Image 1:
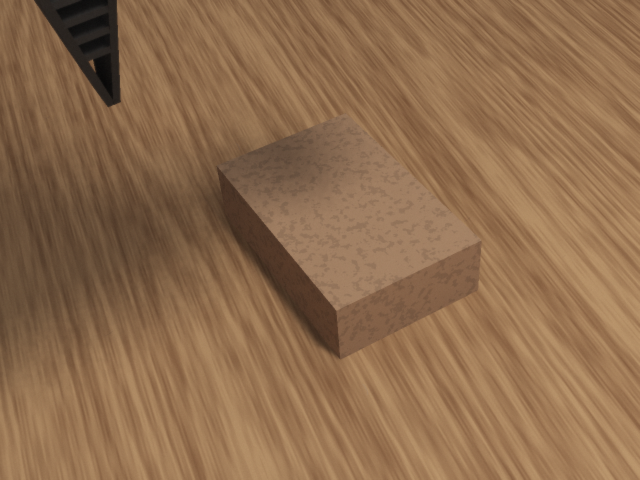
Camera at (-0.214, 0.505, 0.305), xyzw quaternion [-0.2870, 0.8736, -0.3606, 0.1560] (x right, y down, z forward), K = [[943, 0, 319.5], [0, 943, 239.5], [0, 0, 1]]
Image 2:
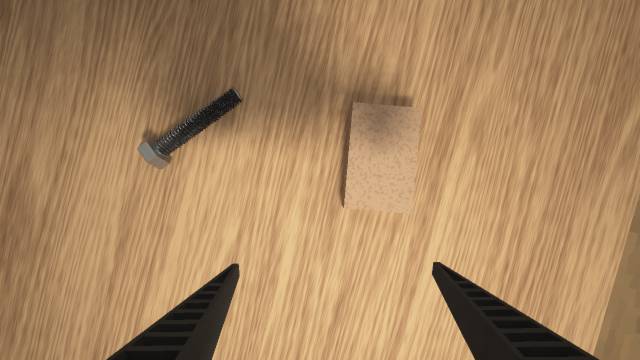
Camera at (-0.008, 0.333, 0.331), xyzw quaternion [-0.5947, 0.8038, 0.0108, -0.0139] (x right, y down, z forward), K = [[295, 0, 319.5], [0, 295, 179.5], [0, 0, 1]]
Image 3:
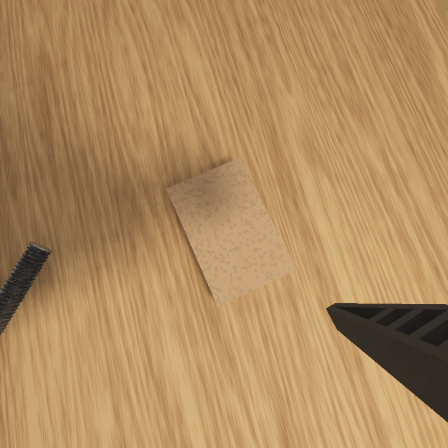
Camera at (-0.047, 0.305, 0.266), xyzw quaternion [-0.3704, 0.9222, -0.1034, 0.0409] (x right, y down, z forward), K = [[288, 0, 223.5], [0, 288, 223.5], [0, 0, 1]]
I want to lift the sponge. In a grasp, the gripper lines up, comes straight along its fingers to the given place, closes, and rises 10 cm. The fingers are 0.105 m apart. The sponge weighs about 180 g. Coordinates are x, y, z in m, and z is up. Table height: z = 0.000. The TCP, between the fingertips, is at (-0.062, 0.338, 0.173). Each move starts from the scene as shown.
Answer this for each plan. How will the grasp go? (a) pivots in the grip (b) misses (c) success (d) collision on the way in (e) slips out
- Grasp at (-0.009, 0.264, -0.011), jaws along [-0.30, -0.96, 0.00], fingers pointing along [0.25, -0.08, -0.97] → d
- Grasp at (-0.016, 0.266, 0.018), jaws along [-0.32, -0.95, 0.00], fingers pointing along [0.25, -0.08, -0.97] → c
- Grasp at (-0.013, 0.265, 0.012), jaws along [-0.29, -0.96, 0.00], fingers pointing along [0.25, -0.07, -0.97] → c
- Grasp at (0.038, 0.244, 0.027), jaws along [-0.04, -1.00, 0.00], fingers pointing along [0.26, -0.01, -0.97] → e
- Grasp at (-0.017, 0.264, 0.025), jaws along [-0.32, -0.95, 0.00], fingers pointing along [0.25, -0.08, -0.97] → c
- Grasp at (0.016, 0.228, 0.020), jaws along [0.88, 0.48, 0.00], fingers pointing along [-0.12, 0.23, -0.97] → e
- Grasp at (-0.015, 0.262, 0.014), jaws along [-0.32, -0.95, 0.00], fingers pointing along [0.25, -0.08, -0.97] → c
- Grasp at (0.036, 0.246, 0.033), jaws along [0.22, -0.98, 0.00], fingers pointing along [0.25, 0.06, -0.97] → b
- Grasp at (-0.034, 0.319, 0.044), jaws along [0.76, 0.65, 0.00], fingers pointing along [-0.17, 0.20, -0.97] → b
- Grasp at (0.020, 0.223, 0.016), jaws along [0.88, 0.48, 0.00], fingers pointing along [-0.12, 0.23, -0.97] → e
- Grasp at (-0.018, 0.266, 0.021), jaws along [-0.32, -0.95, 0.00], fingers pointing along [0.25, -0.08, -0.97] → c
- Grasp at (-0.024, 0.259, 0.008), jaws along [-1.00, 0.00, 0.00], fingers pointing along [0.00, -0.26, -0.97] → d
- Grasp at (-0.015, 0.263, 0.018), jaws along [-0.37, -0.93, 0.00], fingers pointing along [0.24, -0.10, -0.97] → c
